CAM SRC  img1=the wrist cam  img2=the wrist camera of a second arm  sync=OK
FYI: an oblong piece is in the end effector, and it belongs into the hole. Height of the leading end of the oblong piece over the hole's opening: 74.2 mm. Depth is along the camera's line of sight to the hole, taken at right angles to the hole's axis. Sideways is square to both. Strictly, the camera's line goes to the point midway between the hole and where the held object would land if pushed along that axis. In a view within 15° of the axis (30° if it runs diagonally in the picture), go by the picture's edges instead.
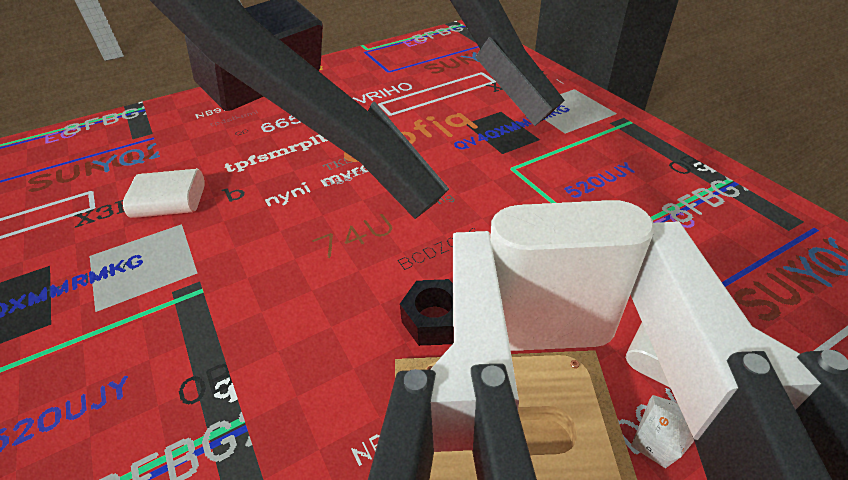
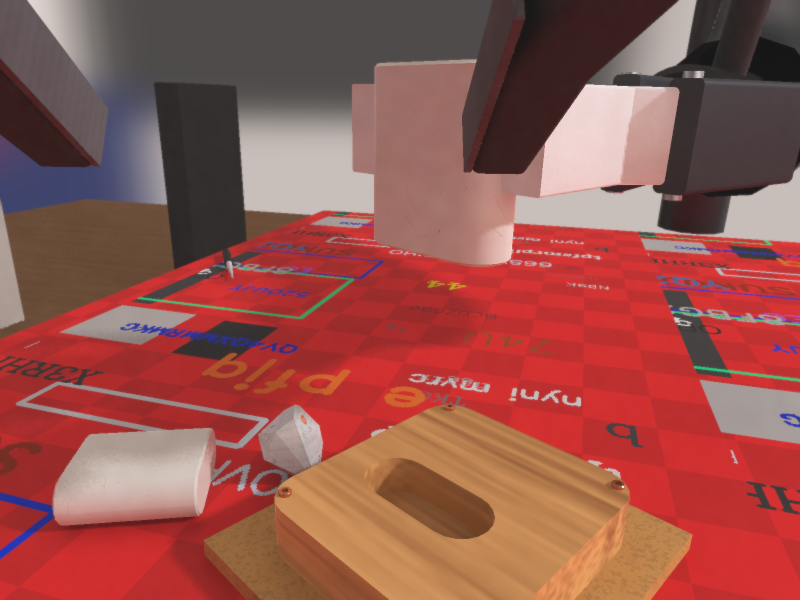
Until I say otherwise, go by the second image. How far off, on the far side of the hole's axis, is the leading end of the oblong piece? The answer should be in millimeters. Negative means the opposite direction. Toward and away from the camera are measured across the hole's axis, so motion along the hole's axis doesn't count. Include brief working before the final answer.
The second image: leading end at (438, 249), hole at (426, 494)
The first image: leading end at (548, 327), hole at (523, 430)
Let g be the gap along the axis, d the offset away from the second image's camera, and s the offset to the right in the second image
s ≈ 0.7 mm
In the second image it looks 60.2 mm out along the axis: 0.8 g + 0.59 d = 60.2
In the first image it looks 0.3 mm across the axis (right is positive): 0.89 d - 0.46 s = 0.3
Solving: g = 74.7 mm, d = 0.7 mm
Final answer: +0.7
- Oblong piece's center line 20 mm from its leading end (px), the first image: (558, 285)
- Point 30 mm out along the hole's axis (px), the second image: (429, 404)
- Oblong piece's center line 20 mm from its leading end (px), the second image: (441, 170)
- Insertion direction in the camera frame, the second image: [-0.01, 0.95, 0.33]
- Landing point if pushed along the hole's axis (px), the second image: (428, 493)
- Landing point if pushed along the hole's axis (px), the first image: (523, 432)
